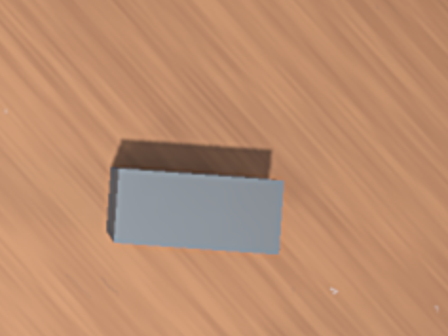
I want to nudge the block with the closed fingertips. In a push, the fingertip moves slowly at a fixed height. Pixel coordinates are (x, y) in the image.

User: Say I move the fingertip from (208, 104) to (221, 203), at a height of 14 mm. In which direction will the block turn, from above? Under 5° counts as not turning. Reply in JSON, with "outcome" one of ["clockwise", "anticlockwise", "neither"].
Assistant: {"outcome": "clockwise"}
